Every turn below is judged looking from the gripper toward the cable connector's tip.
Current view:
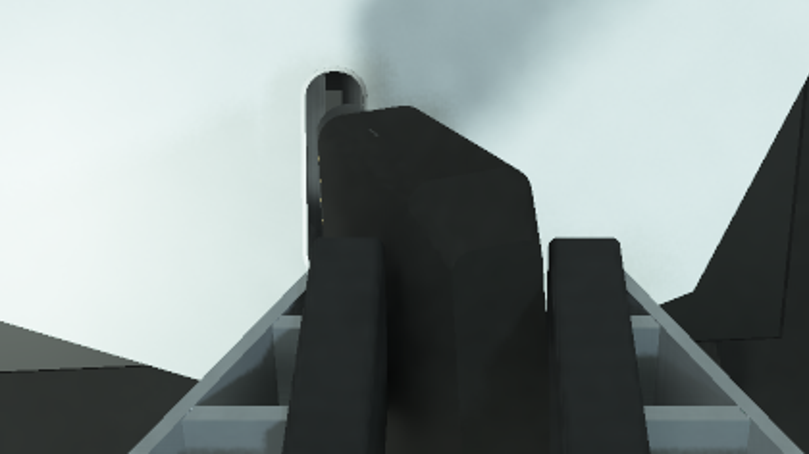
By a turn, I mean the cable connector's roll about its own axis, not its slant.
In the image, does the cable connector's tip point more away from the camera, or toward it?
away

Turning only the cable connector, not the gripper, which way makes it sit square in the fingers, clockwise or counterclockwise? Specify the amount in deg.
3 deg clockwise
